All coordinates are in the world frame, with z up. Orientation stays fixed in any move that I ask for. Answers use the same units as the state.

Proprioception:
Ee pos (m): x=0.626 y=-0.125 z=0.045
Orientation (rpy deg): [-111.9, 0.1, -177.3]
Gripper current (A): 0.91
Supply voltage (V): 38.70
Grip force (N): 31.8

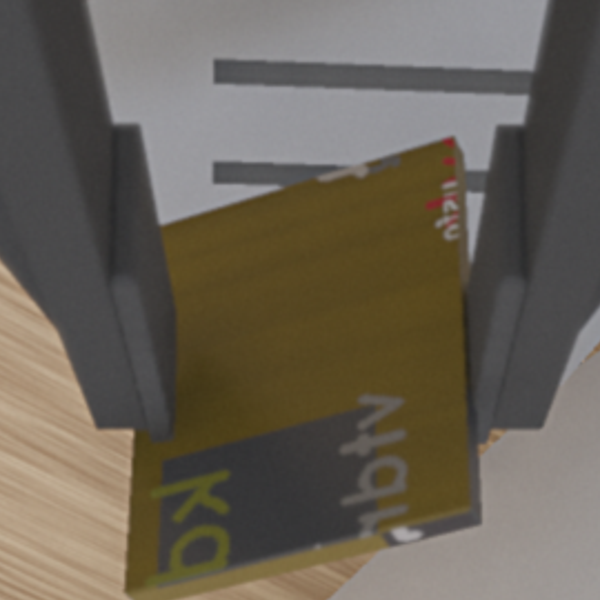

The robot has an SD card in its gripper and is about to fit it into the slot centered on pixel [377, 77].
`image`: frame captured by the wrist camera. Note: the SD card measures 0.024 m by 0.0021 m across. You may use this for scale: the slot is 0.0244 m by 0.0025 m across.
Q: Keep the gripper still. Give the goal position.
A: x=0.626 y=-0.125 z=0.045
